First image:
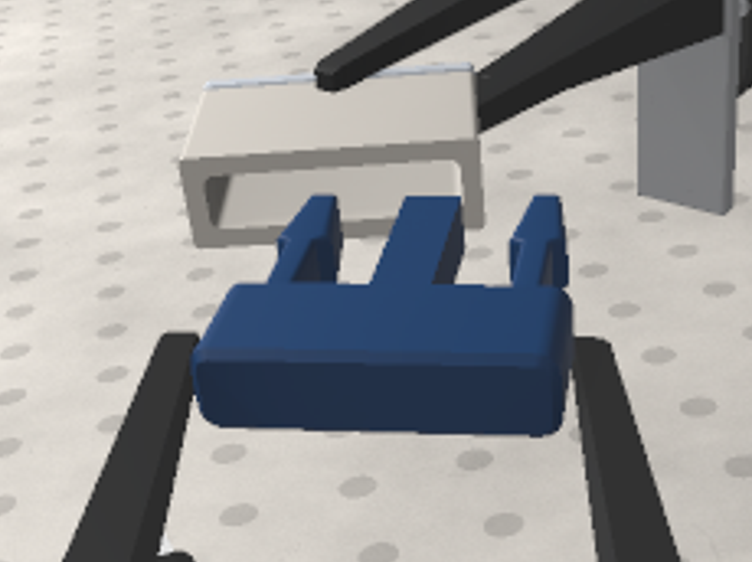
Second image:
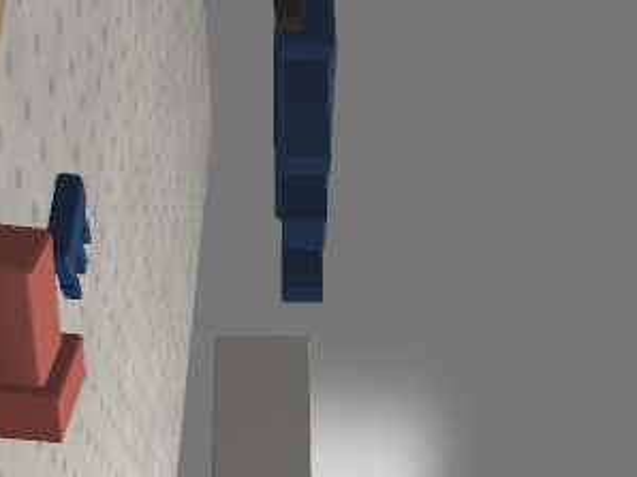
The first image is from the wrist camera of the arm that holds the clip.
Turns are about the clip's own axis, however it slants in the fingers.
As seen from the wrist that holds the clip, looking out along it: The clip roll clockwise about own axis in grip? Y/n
no
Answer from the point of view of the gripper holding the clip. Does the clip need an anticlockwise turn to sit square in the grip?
no
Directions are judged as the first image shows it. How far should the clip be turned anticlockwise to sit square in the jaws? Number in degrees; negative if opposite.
-6
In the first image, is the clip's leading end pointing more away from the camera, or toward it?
away
